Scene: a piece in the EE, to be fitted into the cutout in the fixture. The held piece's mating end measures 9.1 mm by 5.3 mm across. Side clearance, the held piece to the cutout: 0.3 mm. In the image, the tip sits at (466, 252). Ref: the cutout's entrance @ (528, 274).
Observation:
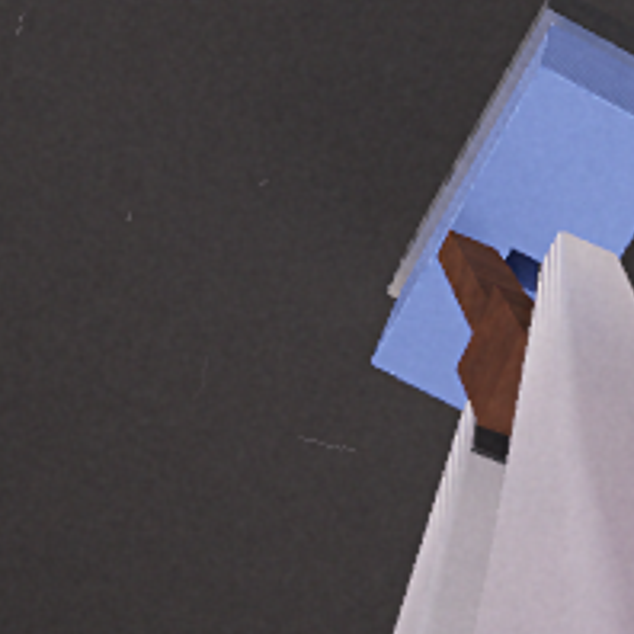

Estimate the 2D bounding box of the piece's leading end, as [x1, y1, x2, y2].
[436, 228, 496, 275]
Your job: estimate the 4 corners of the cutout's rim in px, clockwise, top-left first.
(511, 248), (560, 274), (544, 299), (496, 274)
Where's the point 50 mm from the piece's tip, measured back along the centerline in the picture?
(522, 349)
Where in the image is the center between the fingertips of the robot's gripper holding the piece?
(539, 329)
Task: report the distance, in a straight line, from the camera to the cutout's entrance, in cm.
20.1 cm
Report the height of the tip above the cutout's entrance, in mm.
3.2 mm
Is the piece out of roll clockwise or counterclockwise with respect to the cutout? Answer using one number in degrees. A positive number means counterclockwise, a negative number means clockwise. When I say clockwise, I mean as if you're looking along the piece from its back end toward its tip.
3
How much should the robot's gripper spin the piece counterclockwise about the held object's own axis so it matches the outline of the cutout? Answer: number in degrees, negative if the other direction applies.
-3
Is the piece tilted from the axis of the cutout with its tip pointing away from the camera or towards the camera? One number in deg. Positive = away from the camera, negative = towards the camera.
12
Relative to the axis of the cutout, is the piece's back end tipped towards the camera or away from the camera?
towards
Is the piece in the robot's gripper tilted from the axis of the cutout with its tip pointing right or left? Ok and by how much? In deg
left, 13°
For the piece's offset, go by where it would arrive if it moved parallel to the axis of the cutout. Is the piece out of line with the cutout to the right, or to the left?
left
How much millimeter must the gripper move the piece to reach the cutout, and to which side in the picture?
11.4 mm to the right
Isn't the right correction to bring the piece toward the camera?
No
